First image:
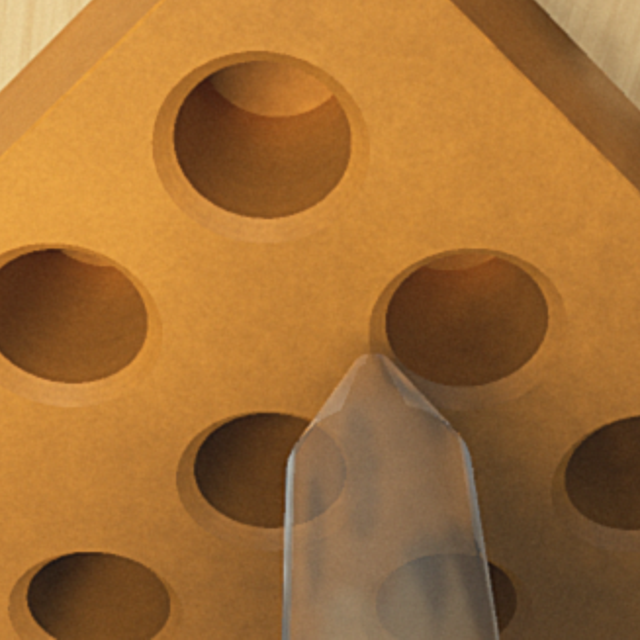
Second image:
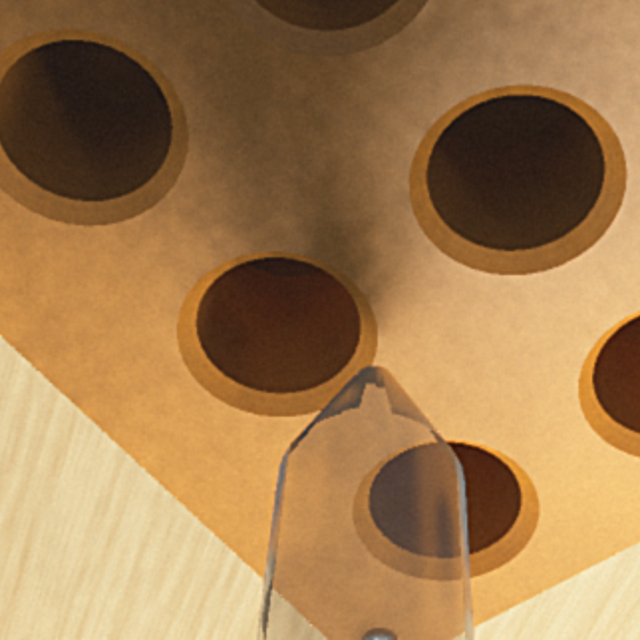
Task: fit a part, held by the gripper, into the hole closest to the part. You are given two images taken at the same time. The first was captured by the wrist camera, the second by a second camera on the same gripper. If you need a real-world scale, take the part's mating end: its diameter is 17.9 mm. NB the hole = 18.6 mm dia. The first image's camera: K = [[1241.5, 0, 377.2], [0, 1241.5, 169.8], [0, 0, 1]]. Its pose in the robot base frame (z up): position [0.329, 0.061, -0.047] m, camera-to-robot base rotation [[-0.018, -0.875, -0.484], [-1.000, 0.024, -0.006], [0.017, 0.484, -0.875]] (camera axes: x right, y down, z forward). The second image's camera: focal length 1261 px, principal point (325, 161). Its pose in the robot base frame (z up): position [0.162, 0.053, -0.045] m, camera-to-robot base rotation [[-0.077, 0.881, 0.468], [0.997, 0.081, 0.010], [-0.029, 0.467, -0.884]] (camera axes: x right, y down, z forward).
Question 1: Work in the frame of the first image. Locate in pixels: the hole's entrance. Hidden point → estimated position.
(468, 332)
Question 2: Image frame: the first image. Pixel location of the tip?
(372, 369)
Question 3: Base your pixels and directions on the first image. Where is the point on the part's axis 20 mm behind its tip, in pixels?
(381, 504)
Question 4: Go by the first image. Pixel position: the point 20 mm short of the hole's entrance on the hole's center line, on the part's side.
(484, 454)
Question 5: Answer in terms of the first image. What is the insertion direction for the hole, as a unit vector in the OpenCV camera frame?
[-0.02, -0.48, 0.88]
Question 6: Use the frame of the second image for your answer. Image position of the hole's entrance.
(277, 337)
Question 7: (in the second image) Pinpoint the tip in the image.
(374, 382)
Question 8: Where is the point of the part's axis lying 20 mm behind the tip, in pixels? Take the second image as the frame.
(369, 514)
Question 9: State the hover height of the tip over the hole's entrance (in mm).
6.5
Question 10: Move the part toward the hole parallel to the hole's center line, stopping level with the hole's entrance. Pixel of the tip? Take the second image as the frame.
(374, 346)
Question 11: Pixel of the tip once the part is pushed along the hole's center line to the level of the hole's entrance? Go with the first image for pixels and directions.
(371, 333)
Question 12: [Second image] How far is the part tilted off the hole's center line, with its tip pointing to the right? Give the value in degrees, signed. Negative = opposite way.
1.5
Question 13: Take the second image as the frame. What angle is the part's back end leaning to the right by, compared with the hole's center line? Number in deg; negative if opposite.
-1.5
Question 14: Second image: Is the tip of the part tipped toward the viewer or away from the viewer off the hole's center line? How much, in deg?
0.6 degrees away
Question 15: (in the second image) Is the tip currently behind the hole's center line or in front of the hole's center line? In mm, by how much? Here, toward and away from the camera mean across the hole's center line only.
0.5 mm behind
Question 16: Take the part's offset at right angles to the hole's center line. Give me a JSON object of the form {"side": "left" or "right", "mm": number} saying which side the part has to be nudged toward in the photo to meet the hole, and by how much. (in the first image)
{"side": "right", "mm": 10.8}
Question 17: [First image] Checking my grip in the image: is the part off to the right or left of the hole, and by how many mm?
Left, 10.8 mm
